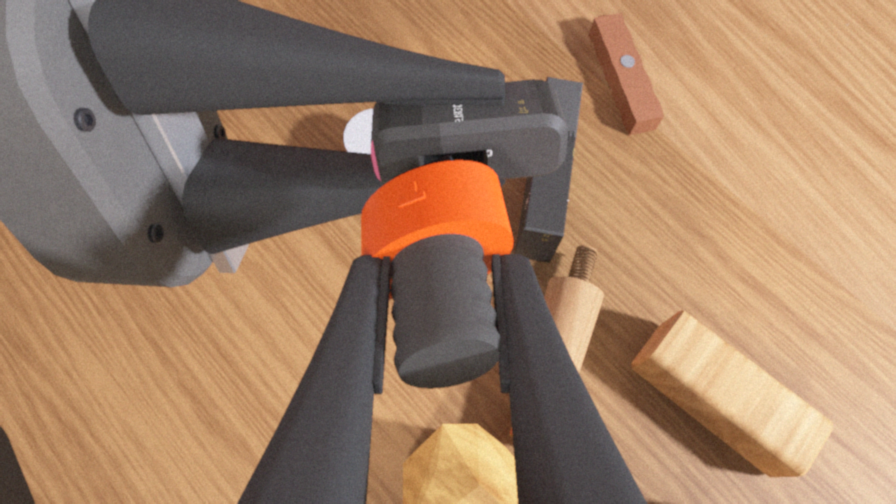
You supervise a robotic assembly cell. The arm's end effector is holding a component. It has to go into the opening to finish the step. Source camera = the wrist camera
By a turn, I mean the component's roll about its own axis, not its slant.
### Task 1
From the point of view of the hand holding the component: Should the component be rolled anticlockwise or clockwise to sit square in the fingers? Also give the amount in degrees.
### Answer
24° clockwise
